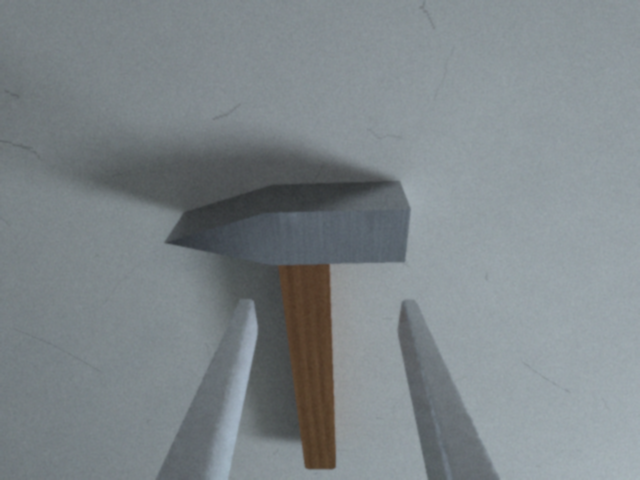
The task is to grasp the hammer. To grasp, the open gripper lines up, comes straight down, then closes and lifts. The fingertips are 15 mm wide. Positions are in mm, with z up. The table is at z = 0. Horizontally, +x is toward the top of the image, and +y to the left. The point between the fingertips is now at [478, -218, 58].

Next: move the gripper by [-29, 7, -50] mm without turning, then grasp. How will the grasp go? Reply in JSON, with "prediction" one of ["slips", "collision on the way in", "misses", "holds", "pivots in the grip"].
{"prediction": "holds"}

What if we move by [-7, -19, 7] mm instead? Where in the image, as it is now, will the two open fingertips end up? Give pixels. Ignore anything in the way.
[317, 349] and [464, 350]

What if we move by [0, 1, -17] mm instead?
[260, 278] and [387, 279]
